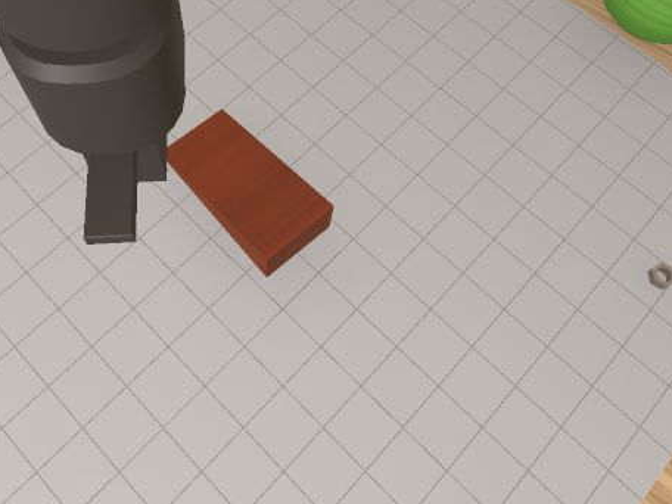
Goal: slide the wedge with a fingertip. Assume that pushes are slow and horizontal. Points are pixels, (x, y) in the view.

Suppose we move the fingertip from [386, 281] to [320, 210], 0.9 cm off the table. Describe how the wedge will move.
It slides, and turns counterclockwise by about 15° (seen from above).
